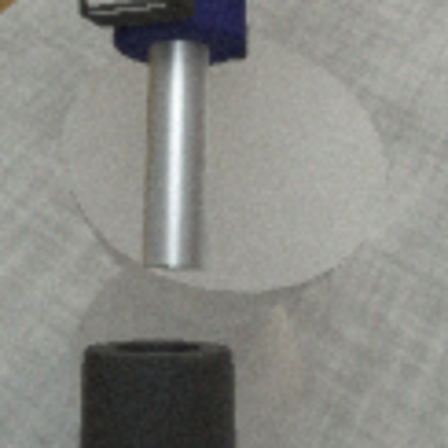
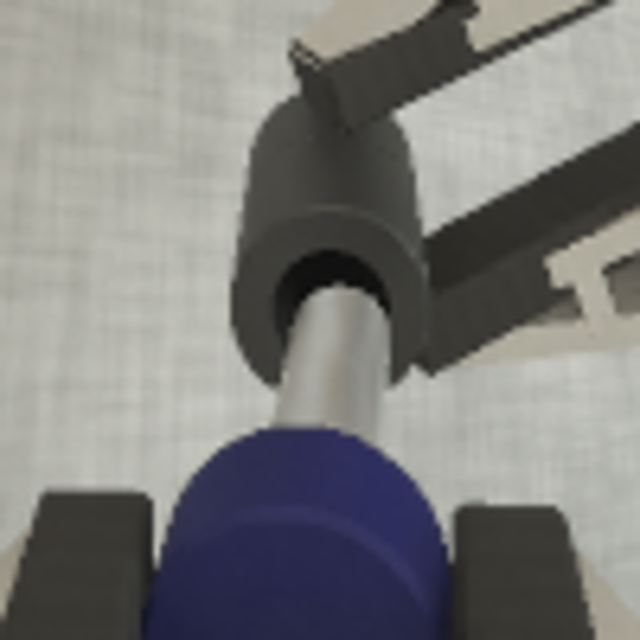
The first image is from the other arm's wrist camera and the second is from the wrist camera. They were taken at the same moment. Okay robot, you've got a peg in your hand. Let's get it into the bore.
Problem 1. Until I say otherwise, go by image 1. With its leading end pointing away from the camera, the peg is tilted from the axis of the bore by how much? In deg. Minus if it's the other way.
-5

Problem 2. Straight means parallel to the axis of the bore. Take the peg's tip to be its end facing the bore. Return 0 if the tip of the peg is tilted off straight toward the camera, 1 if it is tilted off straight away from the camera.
0

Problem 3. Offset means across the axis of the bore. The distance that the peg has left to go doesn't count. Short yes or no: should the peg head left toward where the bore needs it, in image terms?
Yes

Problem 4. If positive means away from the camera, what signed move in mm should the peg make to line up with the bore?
+1.4 mm

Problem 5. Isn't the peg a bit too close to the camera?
Yes

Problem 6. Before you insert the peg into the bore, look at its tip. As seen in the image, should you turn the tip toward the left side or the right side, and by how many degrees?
The right side, 2 degrees

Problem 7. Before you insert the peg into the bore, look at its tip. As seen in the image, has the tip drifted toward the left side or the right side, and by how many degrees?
The left side, 2 degrees
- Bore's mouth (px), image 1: (157, 347)
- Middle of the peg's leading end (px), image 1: (174, 267)
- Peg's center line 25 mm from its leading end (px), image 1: (179, 45)
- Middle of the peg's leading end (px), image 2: (341, 336)
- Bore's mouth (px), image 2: (330, 309)
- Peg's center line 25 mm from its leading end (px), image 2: (305, 570)
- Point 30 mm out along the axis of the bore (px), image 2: (330, 575)
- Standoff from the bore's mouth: 8.0 mm
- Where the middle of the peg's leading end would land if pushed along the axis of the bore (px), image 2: (340, 282)
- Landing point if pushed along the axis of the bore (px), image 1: (174, 349)
